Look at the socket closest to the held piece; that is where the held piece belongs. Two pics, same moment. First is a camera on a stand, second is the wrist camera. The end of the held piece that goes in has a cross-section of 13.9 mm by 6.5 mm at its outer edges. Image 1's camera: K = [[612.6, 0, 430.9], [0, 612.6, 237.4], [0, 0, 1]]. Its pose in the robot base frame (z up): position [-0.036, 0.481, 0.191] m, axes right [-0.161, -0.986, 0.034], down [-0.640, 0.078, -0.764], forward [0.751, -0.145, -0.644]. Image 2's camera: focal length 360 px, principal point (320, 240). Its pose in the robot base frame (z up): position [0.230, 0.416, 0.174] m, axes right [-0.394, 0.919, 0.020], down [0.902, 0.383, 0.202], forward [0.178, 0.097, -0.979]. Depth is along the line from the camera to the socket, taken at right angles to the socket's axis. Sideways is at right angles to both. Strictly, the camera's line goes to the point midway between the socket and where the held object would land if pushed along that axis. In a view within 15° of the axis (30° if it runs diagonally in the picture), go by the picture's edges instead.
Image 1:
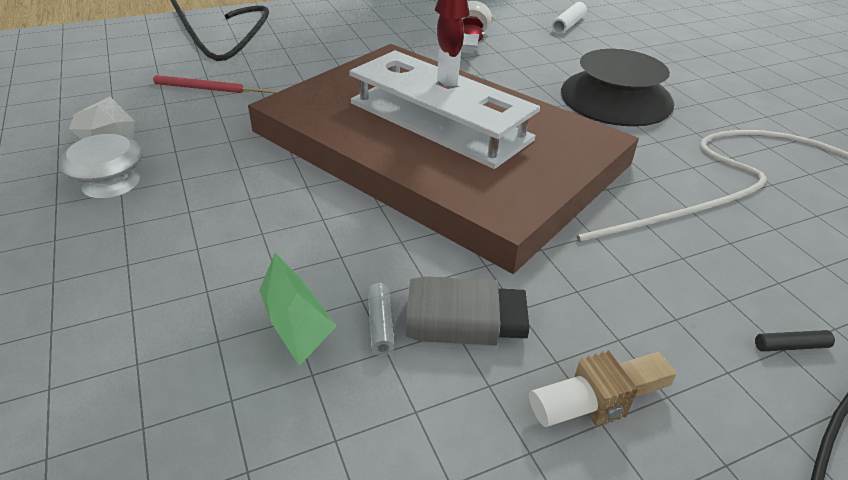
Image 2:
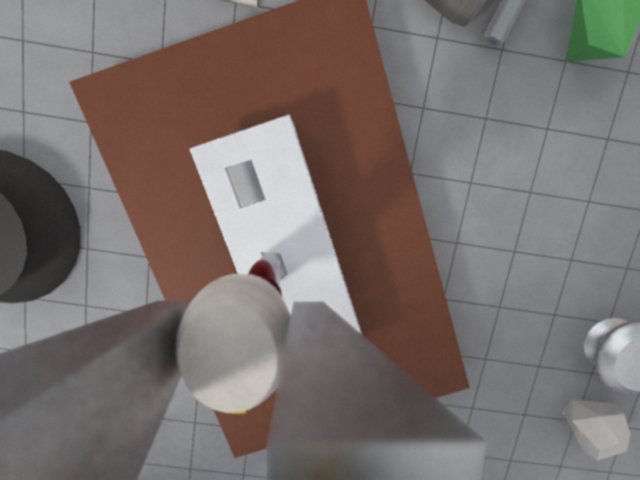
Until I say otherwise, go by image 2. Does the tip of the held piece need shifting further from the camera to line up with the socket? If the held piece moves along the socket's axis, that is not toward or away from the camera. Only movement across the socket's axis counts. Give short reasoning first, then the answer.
Image 2: tip at (272, 271), socket at (275, 266)
Image 1: tip at (445, 81), socket at (445, 84)
Let g be the gap along the axis, d the offset away from image 2's camera, and s the offset to the right in image 2
s ≈ -0.6 mm
In image 2 it looks 2.2 mm out along the axis: 0.29 g + 0.96 d + 0.01 s = 2.2
In image 1 it looks 1.4 mm out along the axis: 0.9 g + 0.43 d - 0.1 s = 1.4
Solving: g = 0.5 mm, d = 2.2 mm
=> no
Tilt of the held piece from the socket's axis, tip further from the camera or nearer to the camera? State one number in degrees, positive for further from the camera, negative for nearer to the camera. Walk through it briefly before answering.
If it were straight, the held piece would be seen about 18° from end-on
It's seen about 16° from end-on
Its rear end leans 18 - 16 = 2° nearer to the camera, so its tip points further from the camera
=> 2
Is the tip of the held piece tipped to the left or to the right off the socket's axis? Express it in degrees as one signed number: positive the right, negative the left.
2
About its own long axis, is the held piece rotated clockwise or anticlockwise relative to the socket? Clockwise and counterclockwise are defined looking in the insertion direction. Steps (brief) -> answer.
Across its tip, its midline runs from (264, 271) to (280, 271)
Matched to the socket, that would run from (264, 273) to (279, 268)
So it's rolled about 19° clockwise
=> clockwise
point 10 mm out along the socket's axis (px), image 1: (446, 67)
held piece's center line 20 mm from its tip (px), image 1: (448, 47)
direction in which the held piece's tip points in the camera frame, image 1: [-0.07, 0.75, 0.66]
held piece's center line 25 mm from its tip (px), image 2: (262, 290)
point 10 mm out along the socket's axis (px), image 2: (272, 274)
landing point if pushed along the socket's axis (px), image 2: (272, 270)
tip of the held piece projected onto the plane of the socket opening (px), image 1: (445, 82)
